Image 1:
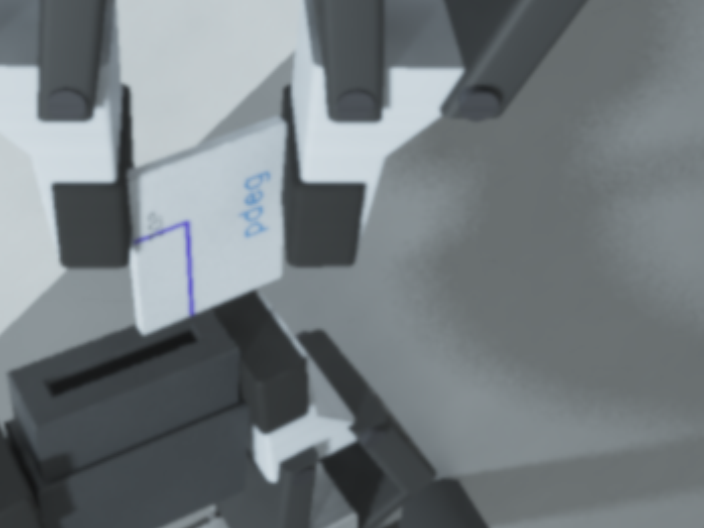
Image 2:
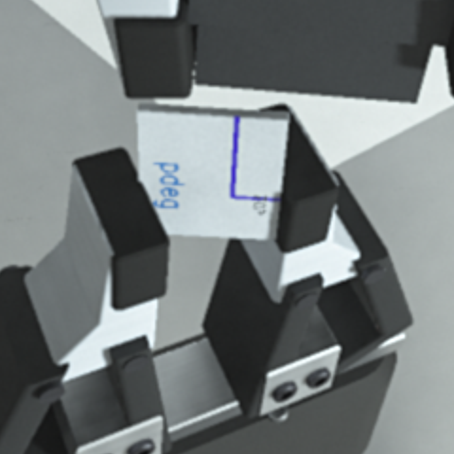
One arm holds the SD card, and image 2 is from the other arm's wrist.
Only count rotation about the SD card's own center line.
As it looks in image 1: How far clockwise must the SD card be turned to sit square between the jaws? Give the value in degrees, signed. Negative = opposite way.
+27

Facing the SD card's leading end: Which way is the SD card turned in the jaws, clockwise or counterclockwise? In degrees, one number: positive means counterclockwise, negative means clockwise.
-27

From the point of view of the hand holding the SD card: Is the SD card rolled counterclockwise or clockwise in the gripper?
Counterclockwise

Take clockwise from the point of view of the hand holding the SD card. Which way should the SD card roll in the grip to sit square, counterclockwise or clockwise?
Clockwise
